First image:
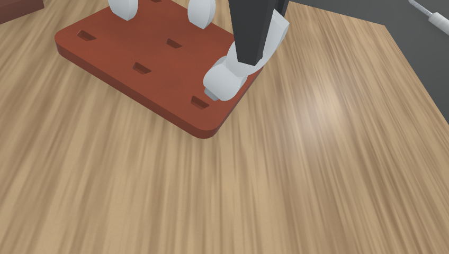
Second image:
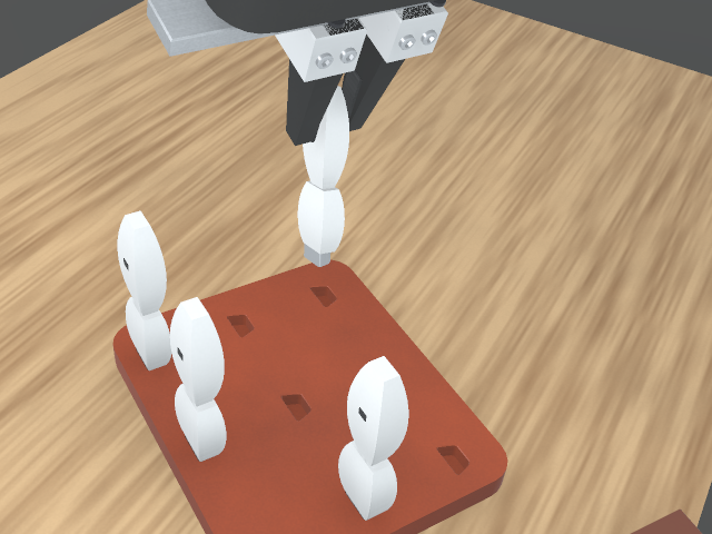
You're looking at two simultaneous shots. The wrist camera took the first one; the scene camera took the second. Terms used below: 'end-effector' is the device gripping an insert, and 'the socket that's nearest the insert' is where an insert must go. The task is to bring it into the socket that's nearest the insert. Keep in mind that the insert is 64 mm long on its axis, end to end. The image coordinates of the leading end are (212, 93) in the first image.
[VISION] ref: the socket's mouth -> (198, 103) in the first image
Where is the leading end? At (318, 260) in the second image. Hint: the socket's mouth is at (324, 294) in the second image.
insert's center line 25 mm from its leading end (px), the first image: (231, 71)
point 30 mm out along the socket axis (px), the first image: (209, 64)
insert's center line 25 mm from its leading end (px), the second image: (322, 195)
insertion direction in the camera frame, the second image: [-0.08, 0.74, 0.66]
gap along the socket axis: 12.2 mm
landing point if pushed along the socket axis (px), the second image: (316, 285)
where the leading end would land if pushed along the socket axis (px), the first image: (207, 107)

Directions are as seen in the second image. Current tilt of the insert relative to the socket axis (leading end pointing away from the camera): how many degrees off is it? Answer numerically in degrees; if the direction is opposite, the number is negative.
-19

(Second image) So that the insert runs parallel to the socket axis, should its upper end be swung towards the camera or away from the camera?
towards

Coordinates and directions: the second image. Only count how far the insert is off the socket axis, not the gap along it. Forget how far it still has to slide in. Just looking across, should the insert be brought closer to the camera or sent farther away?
closer

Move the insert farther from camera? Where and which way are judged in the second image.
No

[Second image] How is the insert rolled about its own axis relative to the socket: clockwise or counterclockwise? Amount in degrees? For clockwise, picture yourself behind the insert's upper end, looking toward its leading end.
0°

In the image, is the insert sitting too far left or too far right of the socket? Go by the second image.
Left

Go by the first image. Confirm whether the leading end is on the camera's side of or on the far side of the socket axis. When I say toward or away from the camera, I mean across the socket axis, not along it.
camera's side

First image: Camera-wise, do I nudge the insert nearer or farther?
farther
